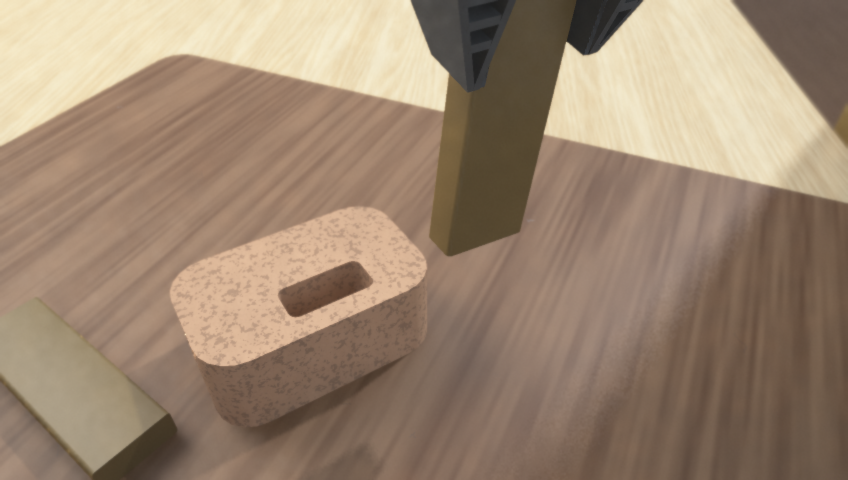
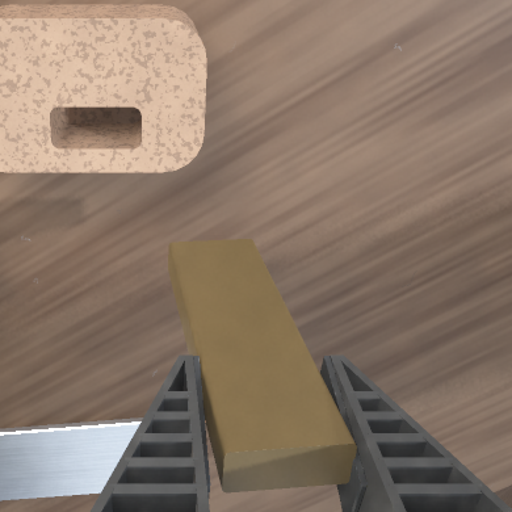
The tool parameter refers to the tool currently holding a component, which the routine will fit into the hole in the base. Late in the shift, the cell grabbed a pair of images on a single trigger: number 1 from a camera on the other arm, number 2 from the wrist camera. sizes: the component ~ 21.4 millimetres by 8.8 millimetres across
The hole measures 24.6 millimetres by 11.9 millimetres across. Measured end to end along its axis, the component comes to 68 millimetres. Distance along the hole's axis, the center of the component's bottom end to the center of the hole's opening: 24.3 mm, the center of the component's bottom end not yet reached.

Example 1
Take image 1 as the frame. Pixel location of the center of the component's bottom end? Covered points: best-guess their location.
(475, 233)
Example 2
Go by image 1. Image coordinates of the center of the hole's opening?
(325, 287)
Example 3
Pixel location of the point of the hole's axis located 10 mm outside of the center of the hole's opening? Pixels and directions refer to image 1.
(321, 260)
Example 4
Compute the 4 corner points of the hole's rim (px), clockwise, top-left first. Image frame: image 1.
(274, 291), (356, 258), (376, 283), (291, 320)
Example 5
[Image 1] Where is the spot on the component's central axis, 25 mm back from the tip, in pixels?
(492, 141)
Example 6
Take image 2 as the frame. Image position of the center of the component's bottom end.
(210, 255)
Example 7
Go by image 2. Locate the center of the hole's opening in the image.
(95, 128)
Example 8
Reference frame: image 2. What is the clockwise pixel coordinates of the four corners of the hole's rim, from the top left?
(49, 106), (141, 106), (141, 149), (51, 149)
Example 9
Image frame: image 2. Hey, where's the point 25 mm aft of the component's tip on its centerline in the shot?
(231, 313)
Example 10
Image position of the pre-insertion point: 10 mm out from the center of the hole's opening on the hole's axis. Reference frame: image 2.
(93, 140)
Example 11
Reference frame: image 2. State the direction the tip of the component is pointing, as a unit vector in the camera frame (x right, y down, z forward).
[-0.09, -0.42, 0.90]
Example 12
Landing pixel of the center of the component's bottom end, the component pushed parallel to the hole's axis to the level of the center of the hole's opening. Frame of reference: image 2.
(202, 215)
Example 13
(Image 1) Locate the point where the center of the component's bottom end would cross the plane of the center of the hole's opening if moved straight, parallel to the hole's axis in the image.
(470, 304)
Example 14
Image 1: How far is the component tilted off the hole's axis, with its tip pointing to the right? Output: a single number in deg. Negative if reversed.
-6
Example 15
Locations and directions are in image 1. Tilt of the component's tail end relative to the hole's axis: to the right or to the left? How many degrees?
Right, 6 degrees
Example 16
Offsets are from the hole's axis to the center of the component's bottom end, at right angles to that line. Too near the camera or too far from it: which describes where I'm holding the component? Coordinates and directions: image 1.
Too near the camera.
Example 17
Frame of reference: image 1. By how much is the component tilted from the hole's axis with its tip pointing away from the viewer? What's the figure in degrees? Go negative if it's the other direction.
-1
